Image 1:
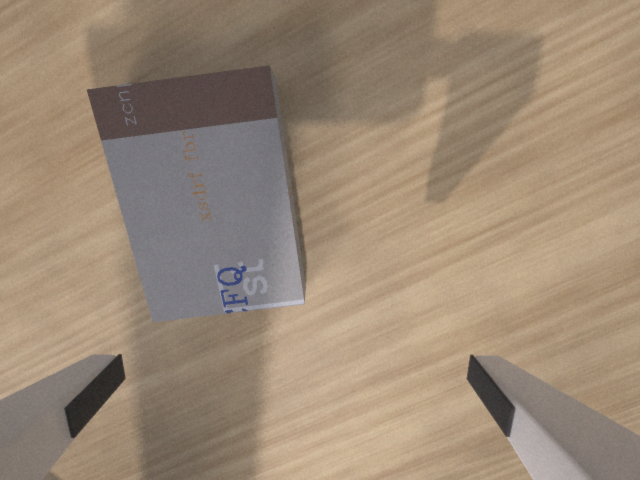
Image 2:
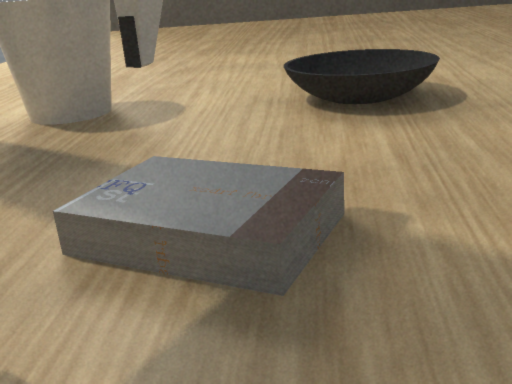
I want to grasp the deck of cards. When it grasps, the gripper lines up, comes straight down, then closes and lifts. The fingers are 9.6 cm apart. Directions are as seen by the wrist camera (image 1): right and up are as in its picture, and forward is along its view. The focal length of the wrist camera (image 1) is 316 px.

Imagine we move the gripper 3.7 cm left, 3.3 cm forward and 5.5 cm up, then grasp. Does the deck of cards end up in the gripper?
Yes.
